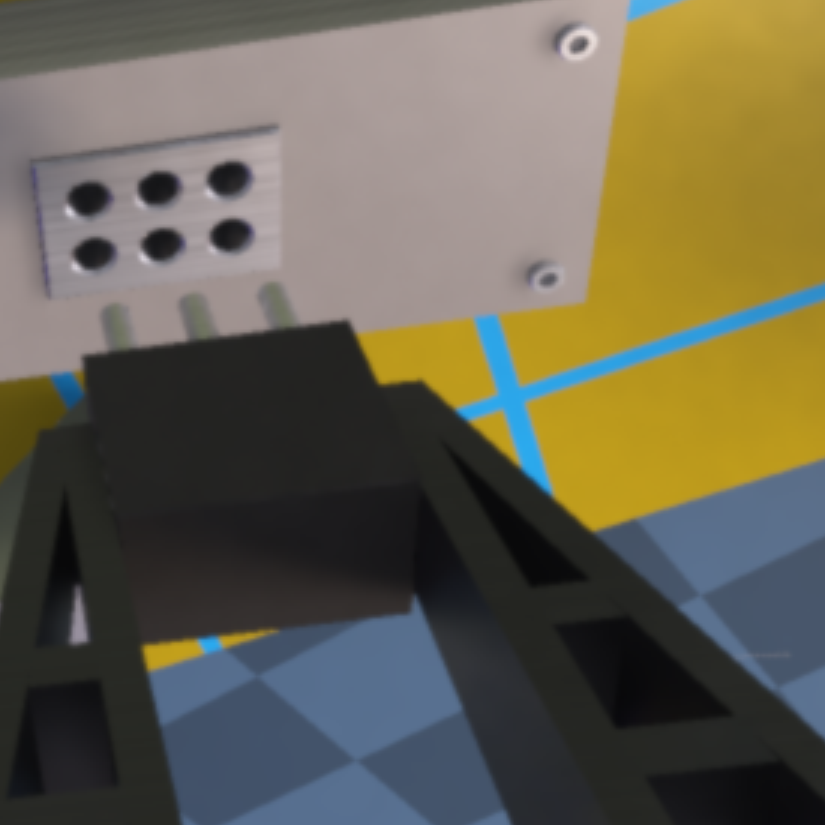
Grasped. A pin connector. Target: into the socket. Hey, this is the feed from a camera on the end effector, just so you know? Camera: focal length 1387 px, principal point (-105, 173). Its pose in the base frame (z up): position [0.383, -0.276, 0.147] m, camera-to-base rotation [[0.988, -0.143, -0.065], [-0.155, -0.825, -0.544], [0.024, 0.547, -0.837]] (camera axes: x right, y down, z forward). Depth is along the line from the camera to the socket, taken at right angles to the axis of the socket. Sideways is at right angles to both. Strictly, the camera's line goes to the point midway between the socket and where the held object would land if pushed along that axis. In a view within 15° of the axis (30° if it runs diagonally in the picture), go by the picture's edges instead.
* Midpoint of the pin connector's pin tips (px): (194, 334)
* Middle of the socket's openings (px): (160, 219)
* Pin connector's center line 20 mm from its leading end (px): (239, 475)
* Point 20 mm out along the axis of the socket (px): (195, 330)
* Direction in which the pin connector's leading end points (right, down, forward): [-0.02, -0.54, 0.84]
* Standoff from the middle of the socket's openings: 21 mm
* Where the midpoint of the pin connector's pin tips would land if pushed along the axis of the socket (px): (158, 219)
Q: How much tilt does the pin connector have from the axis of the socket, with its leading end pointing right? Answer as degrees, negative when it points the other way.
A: 0
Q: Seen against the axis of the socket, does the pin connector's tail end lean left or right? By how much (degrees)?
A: 0°
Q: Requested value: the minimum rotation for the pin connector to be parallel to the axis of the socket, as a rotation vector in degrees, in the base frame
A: [0, 0, 0]
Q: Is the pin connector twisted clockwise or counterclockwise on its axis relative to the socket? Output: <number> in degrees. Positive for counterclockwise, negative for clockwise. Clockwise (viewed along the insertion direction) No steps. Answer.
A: 0
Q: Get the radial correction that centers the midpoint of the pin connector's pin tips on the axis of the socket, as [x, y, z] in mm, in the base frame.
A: [0.2, 0.0, 0.0]
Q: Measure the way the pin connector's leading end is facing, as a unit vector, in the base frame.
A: [0.00, 0.00, -1.00]
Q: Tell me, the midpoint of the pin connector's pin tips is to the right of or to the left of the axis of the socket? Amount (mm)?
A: 0 mm
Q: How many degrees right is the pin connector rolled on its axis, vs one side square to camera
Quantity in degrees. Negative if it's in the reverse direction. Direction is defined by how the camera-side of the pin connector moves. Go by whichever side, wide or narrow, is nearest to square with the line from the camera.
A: +11
